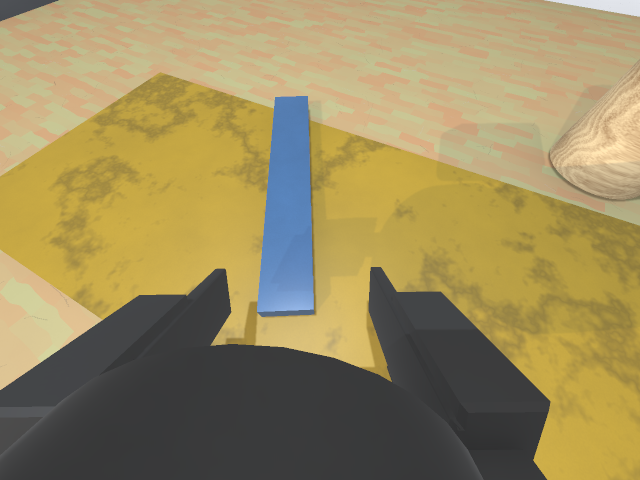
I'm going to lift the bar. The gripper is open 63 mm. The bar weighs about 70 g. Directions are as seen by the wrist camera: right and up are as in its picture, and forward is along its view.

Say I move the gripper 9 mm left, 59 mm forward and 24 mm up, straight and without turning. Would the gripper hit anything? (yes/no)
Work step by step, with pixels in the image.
Path of the gripper's tip: (299, 289) to (293, 237)
Height above the table: 40 mm to 0 mm
After 54 mm, a finger hits the table at (246, 258).
Answer: yes

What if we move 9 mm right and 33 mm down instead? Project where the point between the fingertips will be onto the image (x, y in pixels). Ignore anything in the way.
(319, 361)

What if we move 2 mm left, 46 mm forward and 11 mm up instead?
(302, 257)
